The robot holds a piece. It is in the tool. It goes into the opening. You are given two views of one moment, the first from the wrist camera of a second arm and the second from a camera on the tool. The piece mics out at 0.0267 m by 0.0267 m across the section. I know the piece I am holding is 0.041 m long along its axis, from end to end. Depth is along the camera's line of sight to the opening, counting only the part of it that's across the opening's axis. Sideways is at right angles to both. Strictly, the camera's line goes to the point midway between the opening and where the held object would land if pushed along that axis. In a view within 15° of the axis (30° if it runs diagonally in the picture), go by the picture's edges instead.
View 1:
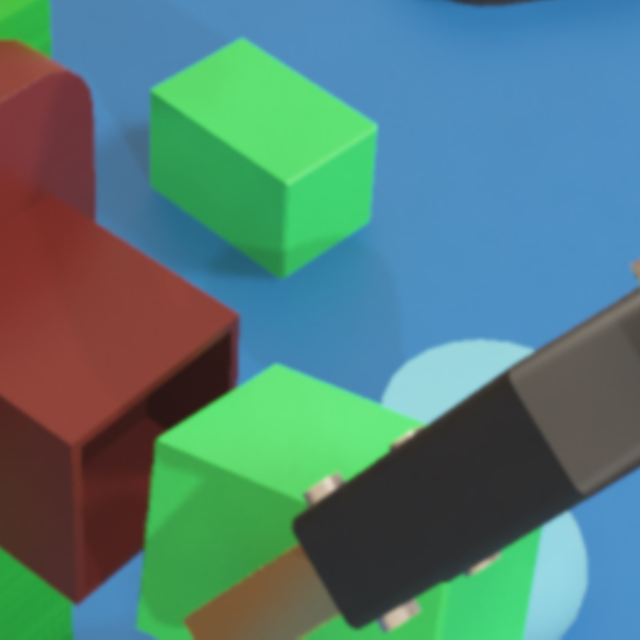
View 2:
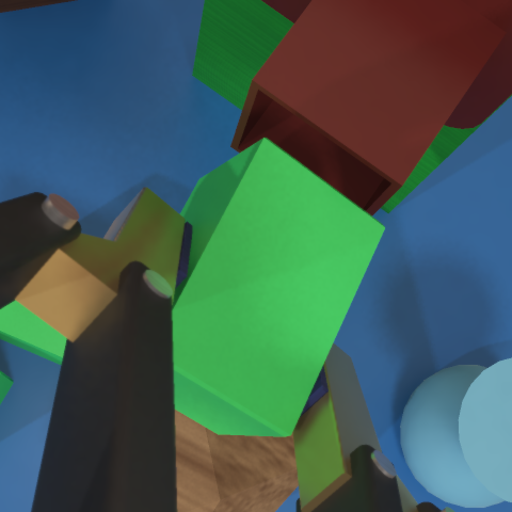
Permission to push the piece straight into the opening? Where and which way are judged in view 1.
Not yet. Tilt the piece's tail end 10 deg toward the bottom of the picture, pivoting on its tip. Turn it 17 deg counterclockwise, as seen from its tail end. Shift the piece 1.4 mm to the near side. Then slide it straight in.
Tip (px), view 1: (204, 491)
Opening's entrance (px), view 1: (158, 460)
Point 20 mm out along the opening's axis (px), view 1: (275, 542)
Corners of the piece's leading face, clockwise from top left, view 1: (155, 440), (269, 368), (248, 537), (136, 620)
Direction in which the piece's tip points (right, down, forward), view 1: [-0.86, -0.27, 0.44]
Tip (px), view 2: (289, 199)
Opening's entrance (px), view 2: (308, 164)
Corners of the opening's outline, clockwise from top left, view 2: (258, 89), (391, 183), (350, 227), (237, 148)
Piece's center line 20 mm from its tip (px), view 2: (242, 292)
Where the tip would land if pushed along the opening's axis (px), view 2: (310, 169)
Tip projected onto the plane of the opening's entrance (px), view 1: (163, 462)

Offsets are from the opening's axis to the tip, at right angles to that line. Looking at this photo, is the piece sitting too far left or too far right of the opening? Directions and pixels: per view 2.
It's sitting too far right.

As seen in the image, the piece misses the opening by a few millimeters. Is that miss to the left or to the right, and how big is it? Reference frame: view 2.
To the right, 0.9 mm

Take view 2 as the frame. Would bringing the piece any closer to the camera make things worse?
No

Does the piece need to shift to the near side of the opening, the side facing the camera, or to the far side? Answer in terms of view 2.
near
